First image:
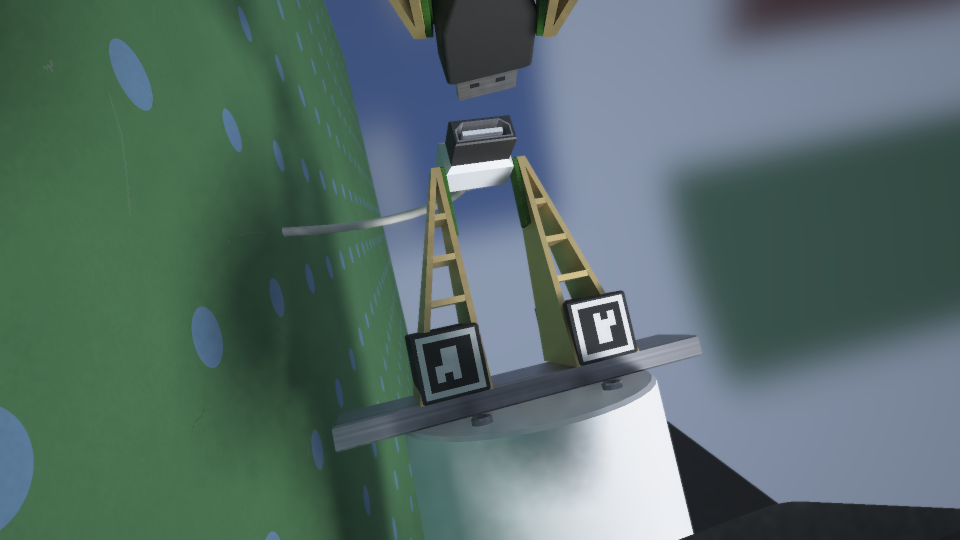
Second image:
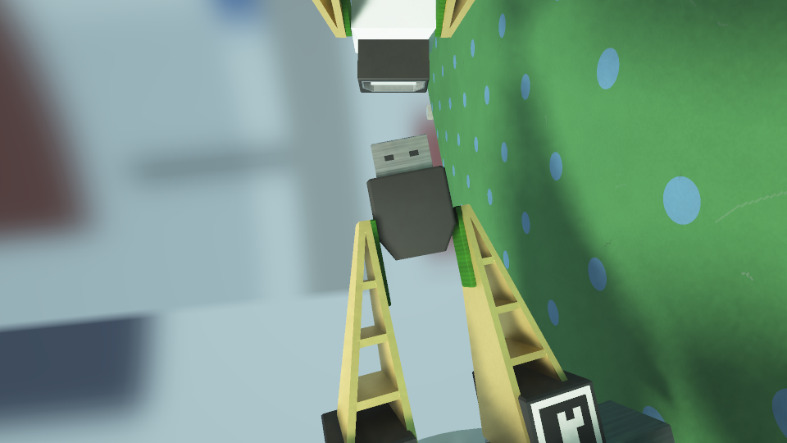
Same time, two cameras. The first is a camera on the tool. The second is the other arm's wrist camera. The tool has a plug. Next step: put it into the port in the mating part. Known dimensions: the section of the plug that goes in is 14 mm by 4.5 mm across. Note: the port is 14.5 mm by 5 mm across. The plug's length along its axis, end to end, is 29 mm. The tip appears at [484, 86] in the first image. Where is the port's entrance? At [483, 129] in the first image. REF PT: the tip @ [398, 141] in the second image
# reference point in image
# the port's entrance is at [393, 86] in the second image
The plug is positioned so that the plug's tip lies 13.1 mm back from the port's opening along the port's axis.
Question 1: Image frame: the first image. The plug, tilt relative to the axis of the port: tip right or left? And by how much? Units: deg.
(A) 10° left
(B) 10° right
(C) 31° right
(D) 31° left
B
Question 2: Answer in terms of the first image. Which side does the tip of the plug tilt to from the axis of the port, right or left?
Right
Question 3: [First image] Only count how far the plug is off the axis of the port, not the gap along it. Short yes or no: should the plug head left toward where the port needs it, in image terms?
No
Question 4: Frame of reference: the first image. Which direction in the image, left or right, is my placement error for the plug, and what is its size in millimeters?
Left, 2.3 mm
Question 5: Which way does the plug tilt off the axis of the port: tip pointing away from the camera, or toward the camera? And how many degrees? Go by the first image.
Away, 5°
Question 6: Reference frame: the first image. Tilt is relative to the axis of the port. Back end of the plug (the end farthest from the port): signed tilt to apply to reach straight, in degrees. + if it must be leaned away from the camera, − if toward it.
5°
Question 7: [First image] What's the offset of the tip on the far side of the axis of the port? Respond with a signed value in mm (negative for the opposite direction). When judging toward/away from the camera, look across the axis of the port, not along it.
1.8
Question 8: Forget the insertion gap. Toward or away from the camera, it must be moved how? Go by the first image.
Toward the camera
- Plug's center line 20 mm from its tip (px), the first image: [484, 19]
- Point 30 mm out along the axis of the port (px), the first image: [508, 39]
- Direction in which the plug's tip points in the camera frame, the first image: [0.02, 0.29, 0.96]
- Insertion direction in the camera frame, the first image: [-0.16, 0.33, 0.93]
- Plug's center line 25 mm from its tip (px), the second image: [417, 239]
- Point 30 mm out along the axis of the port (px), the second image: [393, 206]
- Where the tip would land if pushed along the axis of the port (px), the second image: [398, 91]
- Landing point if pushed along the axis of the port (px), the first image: [476, 121]
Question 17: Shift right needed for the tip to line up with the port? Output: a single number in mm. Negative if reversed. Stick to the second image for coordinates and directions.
-1.2
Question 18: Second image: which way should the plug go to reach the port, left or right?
left
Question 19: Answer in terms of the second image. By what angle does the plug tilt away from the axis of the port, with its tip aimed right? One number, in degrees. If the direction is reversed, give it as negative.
-11
